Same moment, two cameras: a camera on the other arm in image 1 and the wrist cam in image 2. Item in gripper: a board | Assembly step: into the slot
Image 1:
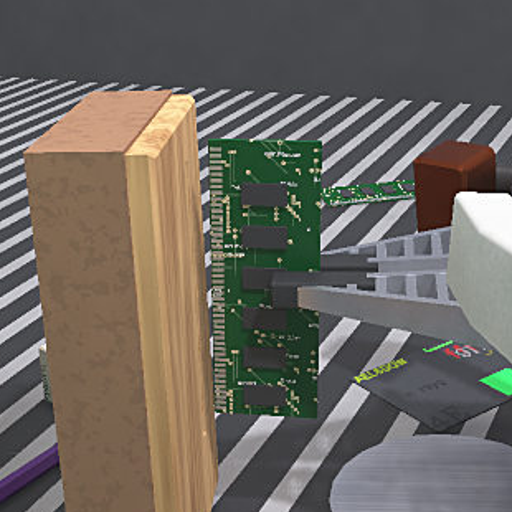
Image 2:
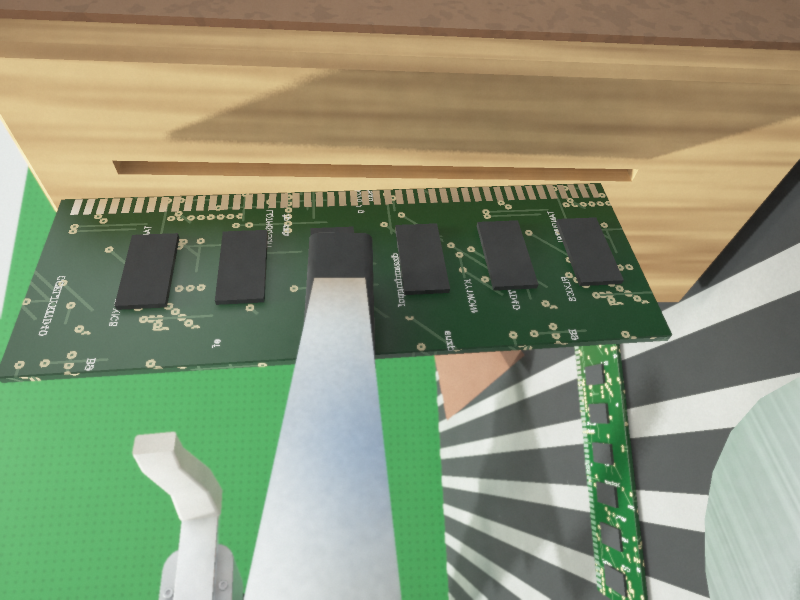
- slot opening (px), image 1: [196, 303]
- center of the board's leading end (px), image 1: [211, 281]
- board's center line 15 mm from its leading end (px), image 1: [258, 283]
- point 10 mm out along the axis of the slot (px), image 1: [227, 304]
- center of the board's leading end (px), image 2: [345, 193]
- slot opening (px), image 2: [387, 171]
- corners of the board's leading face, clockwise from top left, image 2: [76, 198], [588, 182], [585, 189], [80, 205]
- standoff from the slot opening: 5 mm
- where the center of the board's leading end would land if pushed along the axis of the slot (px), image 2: [344, 172]
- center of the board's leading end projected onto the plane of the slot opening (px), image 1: [194, 281]

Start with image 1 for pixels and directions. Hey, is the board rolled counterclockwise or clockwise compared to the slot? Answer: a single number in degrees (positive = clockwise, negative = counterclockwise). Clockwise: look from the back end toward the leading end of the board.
-1

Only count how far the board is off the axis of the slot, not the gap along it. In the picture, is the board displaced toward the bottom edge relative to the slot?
No

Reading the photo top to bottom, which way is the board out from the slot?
Toward the top

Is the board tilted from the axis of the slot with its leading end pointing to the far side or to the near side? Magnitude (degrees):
near side, 2°

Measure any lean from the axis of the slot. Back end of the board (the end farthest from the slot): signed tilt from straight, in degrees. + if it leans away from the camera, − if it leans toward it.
2°

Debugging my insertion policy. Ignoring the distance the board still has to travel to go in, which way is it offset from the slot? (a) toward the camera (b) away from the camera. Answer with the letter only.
a

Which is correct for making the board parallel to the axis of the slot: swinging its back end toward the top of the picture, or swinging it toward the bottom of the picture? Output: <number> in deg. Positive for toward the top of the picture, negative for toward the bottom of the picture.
2

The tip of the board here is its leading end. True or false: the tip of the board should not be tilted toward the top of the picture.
True
